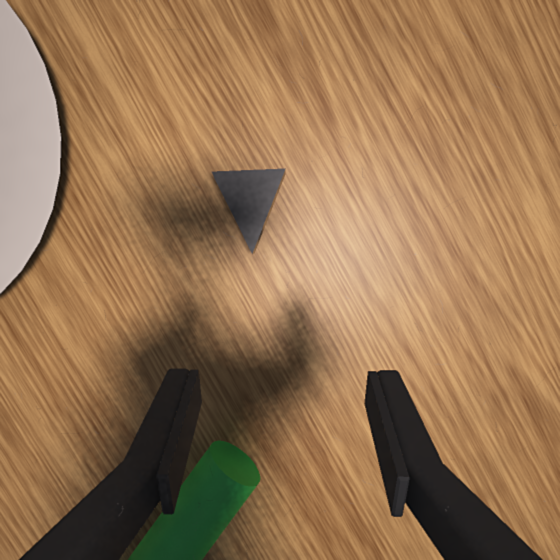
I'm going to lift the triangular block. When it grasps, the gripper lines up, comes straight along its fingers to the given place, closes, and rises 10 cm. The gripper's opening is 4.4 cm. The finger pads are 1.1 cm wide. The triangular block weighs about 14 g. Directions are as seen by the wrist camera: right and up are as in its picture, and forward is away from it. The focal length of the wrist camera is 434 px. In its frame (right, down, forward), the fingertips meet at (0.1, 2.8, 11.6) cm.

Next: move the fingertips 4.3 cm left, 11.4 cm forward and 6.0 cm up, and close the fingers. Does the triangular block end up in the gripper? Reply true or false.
false

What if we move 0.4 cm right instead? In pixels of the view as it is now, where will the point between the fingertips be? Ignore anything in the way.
(298, 386)

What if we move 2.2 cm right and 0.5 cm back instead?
(368, 391)

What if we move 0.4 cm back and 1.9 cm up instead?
(283, 316)

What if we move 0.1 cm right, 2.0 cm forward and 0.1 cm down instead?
(284, 375)

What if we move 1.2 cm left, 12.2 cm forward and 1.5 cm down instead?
(259, 360)

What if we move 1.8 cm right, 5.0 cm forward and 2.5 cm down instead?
(328, 419)

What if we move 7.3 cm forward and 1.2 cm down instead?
(281, 373)
